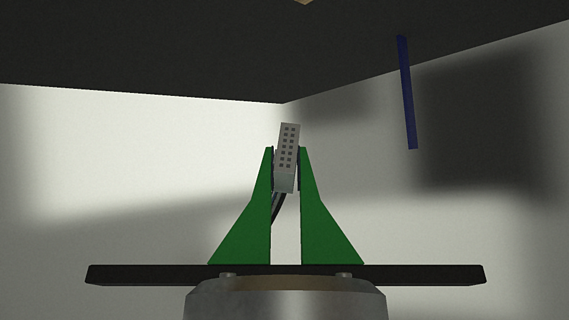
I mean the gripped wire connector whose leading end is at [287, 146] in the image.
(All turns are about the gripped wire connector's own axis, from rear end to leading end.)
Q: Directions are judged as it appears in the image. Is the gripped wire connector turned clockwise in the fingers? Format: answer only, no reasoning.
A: Yes
